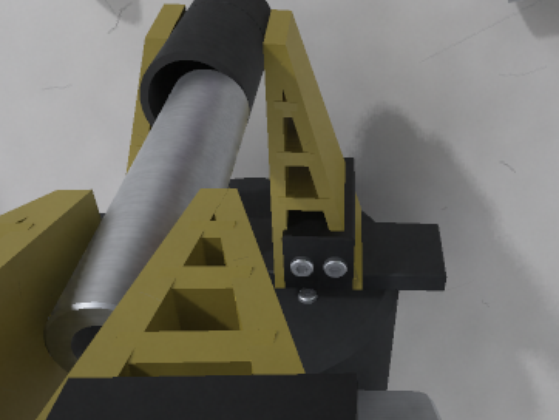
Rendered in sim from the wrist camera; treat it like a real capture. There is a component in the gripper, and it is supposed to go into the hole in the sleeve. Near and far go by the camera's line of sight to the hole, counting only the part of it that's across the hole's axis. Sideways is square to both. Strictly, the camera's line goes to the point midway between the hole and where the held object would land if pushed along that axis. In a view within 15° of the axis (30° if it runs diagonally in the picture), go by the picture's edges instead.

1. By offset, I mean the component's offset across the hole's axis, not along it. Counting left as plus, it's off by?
-2.4 mm

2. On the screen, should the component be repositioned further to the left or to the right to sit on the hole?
It should be repositioned further to the left.
